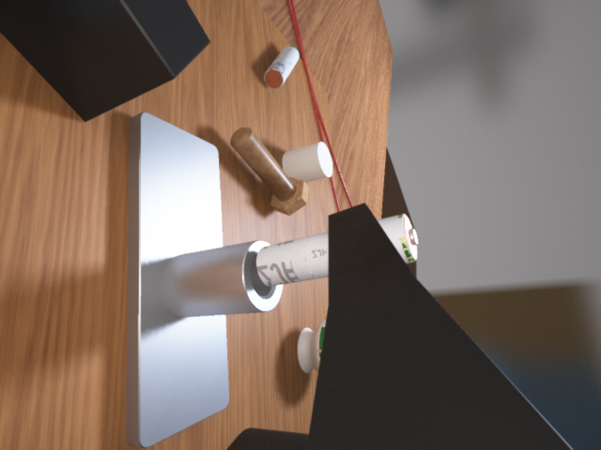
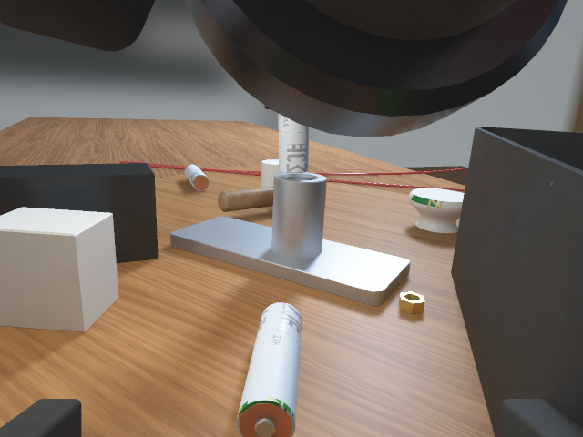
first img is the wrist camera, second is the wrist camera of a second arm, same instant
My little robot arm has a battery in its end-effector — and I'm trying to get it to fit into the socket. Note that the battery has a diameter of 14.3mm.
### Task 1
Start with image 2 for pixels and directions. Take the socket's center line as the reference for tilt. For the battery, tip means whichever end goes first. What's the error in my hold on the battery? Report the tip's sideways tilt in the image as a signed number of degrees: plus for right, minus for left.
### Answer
3°
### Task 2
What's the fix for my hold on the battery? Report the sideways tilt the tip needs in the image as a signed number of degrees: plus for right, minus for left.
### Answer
-3°
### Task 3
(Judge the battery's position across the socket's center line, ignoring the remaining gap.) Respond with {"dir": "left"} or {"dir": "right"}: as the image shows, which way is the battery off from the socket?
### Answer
{"dir": "left"}
